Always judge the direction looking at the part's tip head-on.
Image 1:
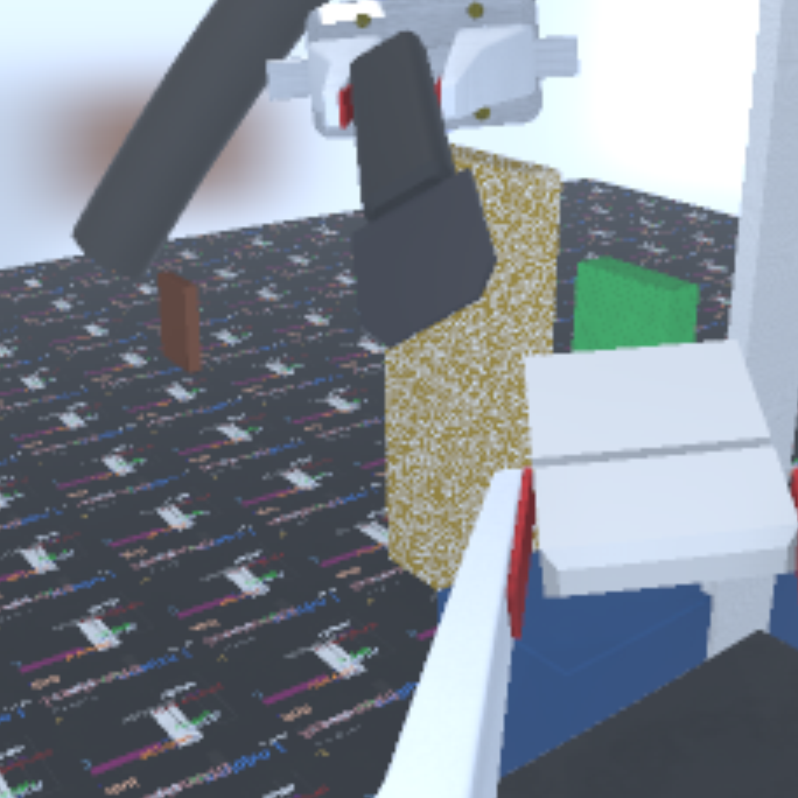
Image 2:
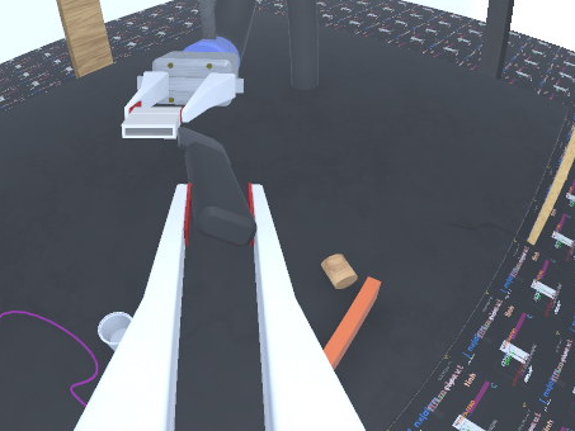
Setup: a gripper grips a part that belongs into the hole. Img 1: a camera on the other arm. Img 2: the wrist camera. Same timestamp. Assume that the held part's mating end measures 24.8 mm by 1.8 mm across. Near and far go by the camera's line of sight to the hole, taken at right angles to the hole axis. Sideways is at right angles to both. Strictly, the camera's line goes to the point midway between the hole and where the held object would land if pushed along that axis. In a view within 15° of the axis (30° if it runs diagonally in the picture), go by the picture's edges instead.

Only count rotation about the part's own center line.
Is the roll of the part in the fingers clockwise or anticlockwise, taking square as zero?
Anticlockwise
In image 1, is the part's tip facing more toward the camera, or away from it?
Toward
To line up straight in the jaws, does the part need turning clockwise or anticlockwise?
Clockwise
